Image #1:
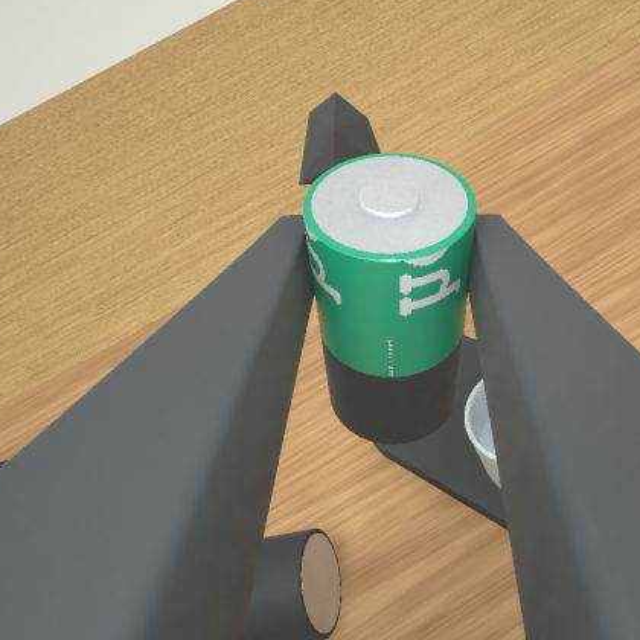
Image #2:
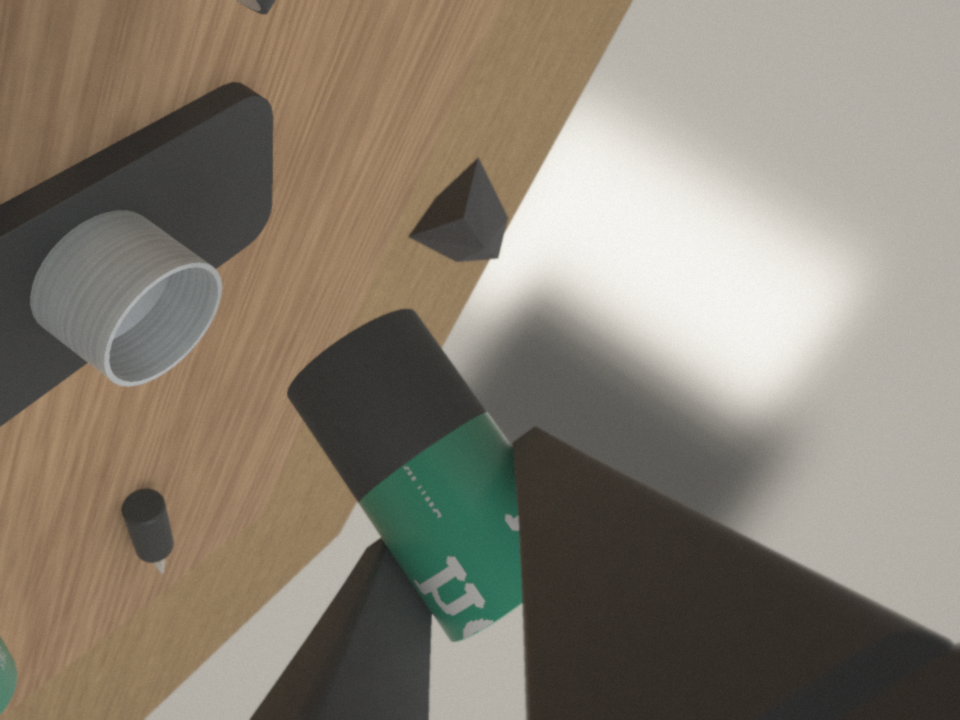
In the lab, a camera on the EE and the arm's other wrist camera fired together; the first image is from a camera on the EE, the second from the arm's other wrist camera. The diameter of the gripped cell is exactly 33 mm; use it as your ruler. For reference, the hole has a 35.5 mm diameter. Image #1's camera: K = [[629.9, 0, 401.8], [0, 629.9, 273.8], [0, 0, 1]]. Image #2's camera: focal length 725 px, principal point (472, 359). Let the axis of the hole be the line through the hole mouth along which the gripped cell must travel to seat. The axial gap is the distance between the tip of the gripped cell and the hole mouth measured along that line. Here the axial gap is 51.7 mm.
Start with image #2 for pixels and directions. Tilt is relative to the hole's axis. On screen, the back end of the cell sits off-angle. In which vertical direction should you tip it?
Up
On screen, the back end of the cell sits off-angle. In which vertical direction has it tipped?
Down
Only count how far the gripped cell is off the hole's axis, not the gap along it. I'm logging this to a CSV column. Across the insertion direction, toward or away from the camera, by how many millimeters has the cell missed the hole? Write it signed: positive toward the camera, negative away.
26
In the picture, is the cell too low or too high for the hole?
It's too high in the picture.
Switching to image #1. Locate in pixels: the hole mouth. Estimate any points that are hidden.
(521, 409)
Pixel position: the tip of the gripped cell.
(393, 388)
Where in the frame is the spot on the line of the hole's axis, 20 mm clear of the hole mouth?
(507, 374)
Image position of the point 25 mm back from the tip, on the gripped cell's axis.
(392, 324)
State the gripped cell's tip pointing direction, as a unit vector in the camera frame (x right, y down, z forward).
[0.00, 0.71, 0.70]
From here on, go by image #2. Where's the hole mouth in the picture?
(167, 325)
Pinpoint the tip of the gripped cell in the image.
(352, 353)
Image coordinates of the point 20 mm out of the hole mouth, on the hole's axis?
(225, 369)
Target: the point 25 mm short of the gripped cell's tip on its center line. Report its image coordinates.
(417, 448)
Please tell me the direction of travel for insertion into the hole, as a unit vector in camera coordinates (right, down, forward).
[-0.81, -0.56, 0.16]
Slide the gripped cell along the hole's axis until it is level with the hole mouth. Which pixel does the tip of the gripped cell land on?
(174, 226)
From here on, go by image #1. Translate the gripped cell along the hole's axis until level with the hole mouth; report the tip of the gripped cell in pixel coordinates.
(450, 481)
